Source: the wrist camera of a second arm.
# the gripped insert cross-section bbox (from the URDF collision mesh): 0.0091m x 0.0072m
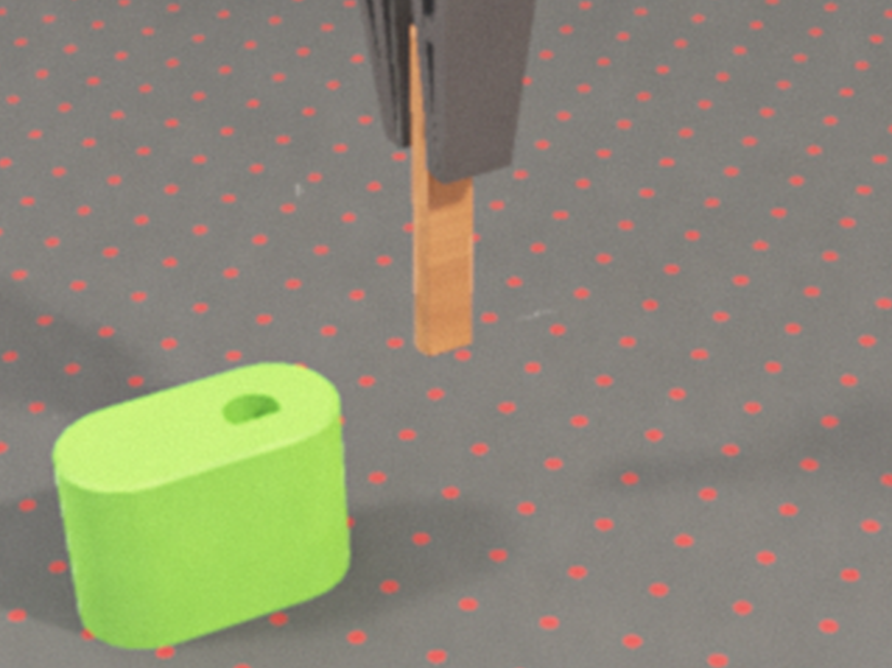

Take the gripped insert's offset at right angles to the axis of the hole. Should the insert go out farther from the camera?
No
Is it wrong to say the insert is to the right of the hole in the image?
No
